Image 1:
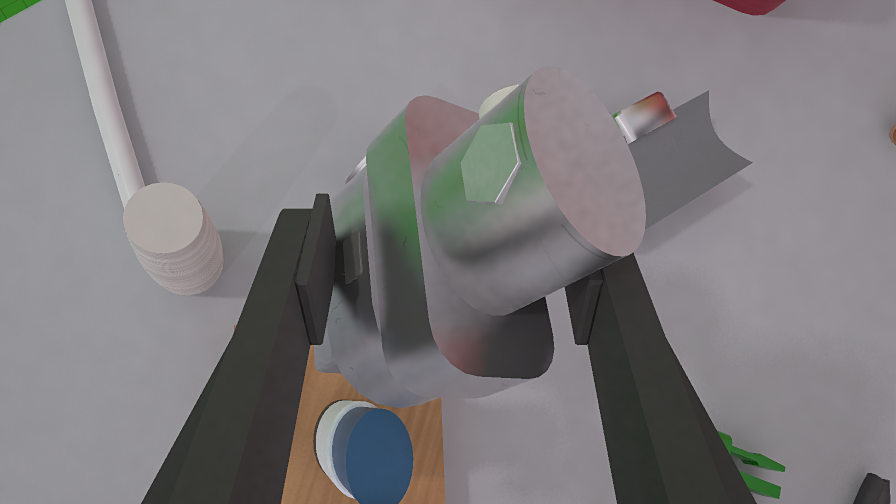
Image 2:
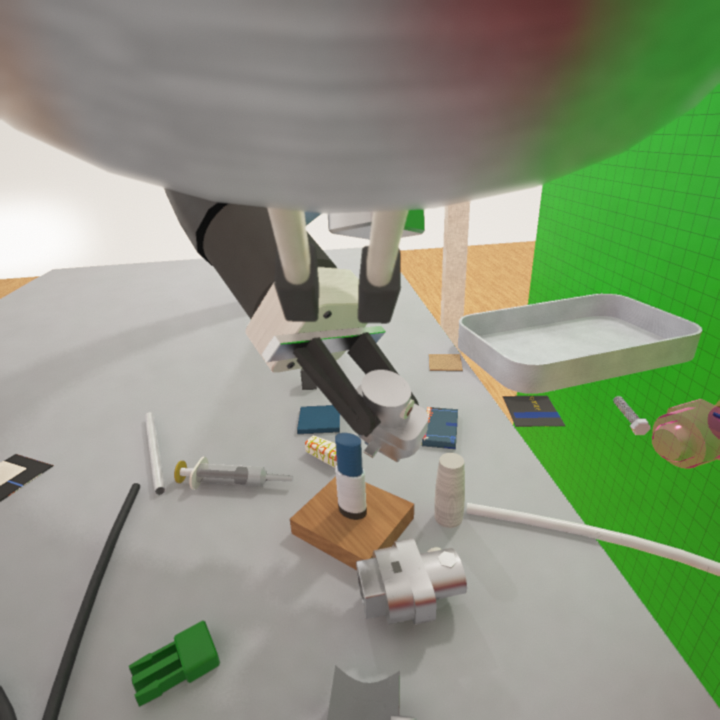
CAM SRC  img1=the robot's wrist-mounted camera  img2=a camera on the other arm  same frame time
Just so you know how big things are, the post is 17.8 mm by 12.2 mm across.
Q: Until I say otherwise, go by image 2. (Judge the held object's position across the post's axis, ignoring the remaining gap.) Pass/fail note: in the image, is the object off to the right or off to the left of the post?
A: Off to the right
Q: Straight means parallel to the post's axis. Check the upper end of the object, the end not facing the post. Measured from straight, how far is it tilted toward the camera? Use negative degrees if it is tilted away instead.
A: 25°
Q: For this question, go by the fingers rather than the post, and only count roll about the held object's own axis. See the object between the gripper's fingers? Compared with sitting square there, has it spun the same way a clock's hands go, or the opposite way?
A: It has spun the opposite way to a clock's hands, by 9°.
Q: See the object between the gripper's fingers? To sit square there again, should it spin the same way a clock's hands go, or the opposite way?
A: It should spin the same way as a clock's hands, by 9°.
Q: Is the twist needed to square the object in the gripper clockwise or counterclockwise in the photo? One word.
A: clockwise
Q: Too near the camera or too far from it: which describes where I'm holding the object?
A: Too near the camera.
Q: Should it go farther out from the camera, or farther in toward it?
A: Farther out from the camera, 11 mm.
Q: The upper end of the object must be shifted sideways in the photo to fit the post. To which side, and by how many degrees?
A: Right, 2°
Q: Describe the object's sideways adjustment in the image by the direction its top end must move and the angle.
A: Right, 2°
